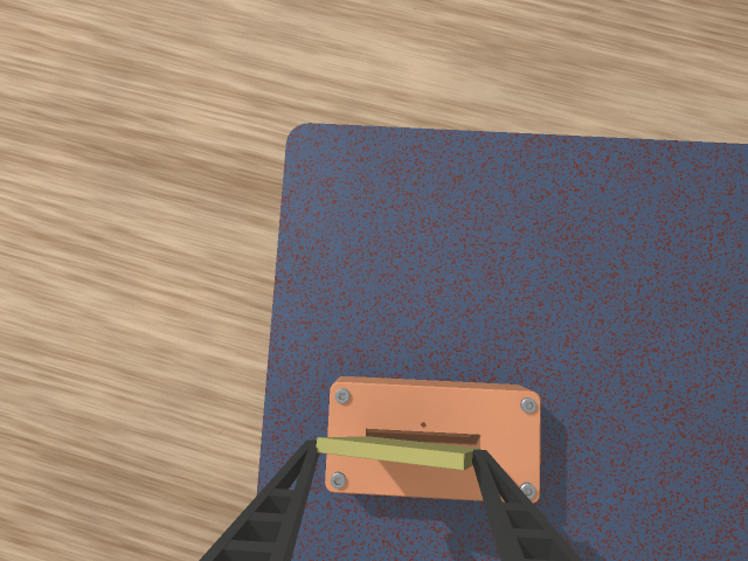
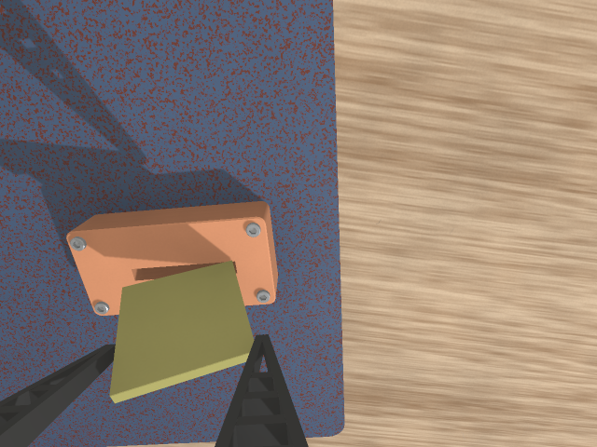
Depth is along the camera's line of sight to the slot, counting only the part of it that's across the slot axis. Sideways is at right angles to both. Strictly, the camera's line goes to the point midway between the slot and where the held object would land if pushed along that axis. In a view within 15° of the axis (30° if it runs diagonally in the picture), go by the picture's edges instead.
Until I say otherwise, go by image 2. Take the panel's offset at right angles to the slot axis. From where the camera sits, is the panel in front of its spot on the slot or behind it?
in front
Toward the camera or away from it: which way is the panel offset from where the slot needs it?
Toward
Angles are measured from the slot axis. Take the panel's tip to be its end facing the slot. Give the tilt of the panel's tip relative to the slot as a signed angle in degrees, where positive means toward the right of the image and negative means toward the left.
-22°
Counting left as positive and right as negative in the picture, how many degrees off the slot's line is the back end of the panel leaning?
-22°
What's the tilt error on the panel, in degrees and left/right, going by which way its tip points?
22° left
